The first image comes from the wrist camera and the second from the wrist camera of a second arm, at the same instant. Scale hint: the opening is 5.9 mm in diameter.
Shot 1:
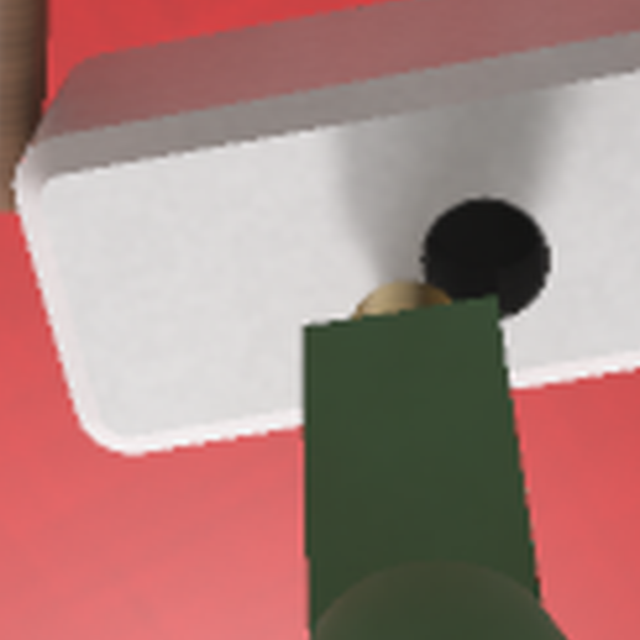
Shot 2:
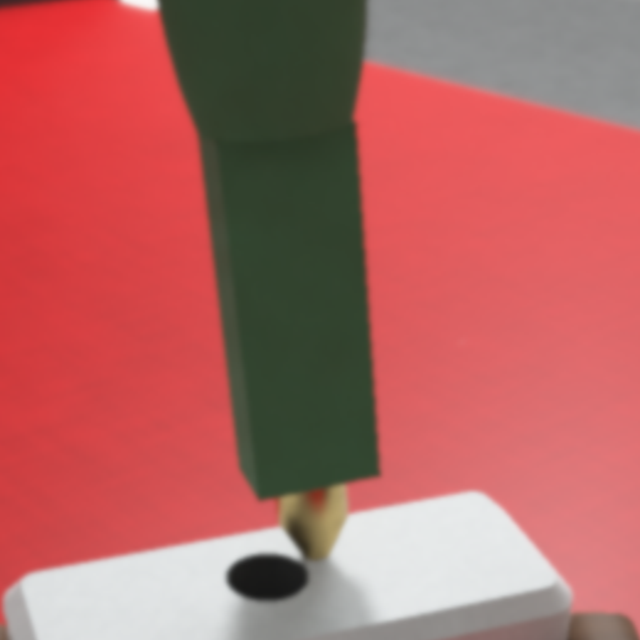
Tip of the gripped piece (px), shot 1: [403, 301]
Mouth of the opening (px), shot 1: [485, 260]
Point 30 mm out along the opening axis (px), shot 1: [471, 517]
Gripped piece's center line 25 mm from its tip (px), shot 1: [426, 575]
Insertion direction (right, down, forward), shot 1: [-0.01, -0.48, 0.88]
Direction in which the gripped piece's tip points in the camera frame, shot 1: [-0.09, -0.58, 0.81]
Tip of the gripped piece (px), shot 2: [316, 553]
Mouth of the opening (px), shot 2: [267, 576]
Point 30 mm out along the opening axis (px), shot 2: [264, 184]
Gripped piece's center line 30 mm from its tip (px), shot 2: [278, 153]
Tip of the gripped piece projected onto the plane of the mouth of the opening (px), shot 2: [316, 557]
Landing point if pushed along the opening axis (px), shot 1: [403, 299]
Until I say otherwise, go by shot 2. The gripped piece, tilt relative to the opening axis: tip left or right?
Right
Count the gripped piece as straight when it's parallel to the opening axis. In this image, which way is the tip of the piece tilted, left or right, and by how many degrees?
Right, 6 degrees
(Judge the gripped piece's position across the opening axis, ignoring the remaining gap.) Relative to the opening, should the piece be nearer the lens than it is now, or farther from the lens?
Nearer
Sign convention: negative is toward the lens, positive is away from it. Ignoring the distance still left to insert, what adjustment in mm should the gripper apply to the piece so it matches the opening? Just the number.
-2.6
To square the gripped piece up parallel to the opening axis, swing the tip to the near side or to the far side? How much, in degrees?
Far side, 6 degrees
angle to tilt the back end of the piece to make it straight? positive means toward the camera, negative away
+6°
